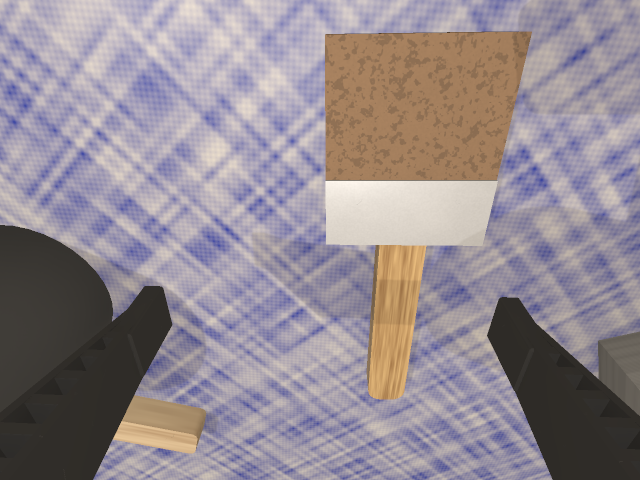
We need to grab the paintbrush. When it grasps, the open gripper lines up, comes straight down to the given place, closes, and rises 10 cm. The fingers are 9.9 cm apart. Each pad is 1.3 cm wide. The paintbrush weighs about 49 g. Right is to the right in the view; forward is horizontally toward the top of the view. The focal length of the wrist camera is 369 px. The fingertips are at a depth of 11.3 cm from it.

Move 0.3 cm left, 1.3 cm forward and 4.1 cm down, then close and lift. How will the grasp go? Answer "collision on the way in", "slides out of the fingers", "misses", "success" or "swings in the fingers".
collision on the way in

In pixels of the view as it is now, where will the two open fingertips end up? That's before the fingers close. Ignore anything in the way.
(194, 209) and (451, 216)

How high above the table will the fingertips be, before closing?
0.8 cm

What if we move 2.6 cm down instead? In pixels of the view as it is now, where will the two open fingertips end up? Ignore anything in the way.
(195, 261) and (466, 269)

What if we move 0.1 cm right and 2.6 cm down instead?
(198, 260) and (468, 268)
